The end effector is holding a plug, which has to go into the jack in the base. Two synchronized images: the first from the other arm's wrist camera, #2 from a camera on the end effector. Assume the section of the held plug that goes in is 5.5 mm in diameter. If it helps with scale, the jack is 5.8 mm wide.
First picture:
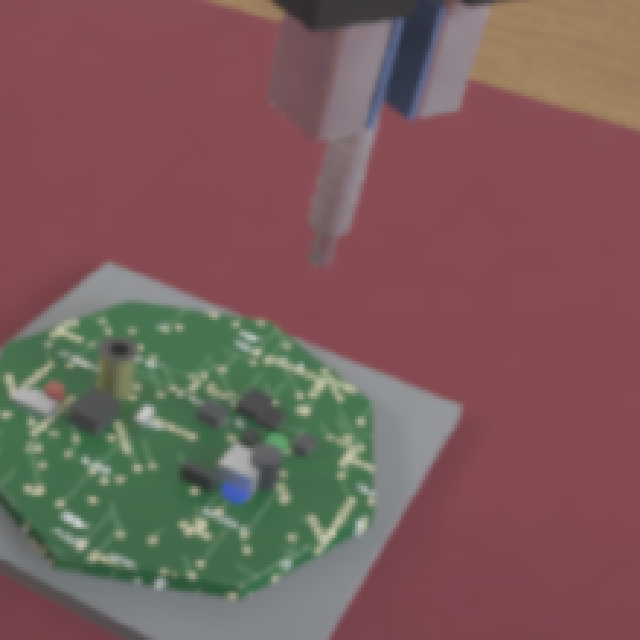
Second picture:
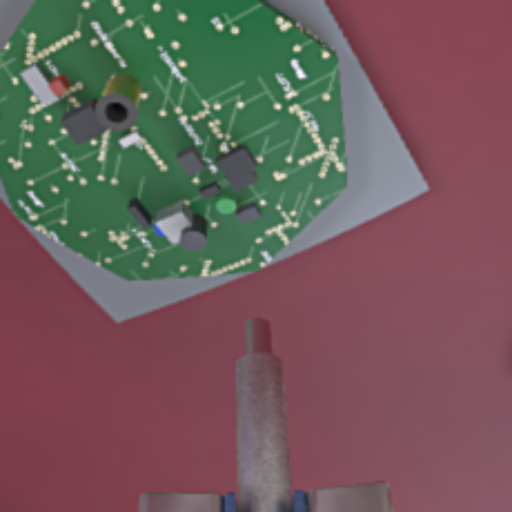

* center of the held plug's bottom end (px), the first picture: [319, 261]
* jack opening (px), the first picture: [118, 349]
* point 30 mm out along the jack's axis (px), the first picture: [128, 247]
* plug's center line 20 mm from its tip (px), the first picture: [338, 189]
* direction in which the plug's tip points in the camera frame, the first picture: [-0.15, 0.83, 0.54]
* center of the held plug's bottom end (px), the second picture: [257, 322]
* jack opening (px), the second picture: [116, 112]
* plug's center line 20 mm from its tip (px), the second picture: [260, 402]
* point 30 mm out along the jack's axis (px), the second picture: [92, 187]
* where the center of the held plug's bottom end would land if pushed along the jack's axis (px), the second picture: [252, 216]
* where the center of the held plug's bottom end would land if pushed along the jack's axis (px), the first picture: [295, 390]
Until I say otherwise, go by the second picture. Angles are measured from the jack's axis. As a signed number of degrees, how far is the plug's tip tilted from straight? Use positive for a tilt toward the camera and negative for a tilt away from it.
+5°
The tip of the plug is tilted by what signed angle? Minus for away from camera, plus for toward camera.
+5°
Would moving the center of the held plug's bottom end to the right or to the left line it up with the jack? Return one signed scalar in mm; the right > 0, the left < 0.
-35.8
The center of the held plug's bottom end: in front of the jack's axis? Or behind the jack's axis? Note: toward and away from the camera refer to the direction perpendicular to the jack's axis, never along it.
behind
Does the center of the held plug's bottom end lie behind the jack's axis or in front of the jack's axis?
behind
